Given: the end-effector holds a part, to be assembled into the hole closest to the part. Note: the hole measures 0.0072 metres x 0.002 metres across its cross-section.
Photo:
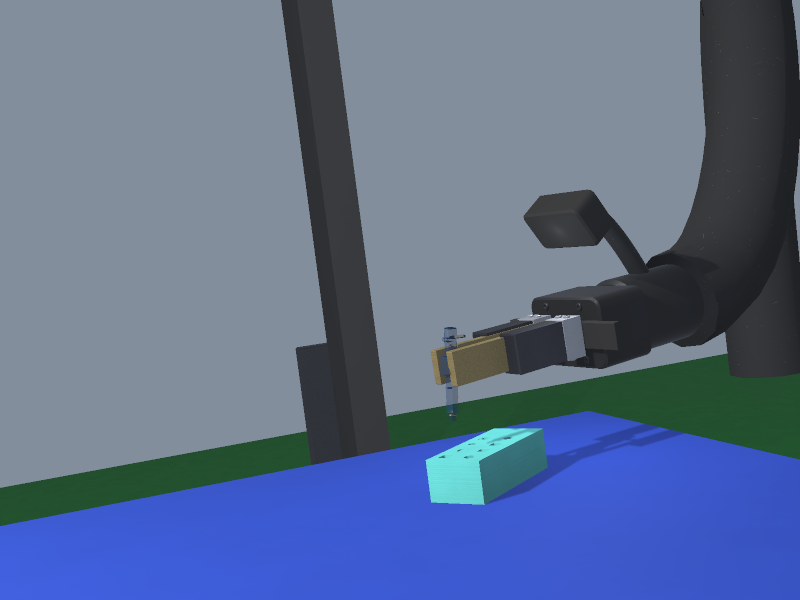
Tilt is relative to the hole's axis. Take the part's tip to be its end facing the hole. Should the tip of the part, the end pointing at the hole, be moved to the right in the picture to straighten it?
Yes

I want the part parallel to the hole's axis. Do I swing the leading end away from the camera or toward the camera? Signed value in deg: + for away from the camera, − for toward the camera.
15

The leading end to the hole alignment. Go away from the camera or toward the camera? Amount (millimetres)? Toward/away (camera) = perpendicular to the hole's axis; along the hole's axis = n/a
Can't tell exactly from this view: probably between 0 mm and 14 mm away. I'd look again from closer, or from another side.

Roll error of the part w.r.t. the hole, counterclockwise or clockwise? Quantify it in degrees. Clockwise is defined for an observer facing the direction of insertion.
Hard to tell from this view: somewhere between 11° clockwise and 34° counterclockwise. I'd look again from closer, or from another side.
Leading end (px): (452, 421)
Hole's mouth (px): (459, 450)
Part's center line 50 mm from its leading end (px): (450, 343)
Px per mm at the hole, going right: 1.6
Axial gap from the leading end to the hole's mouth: 19 mm
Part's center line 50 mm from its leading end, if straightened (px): (442, 343)
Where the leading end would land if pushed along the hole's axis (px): (456, 451)
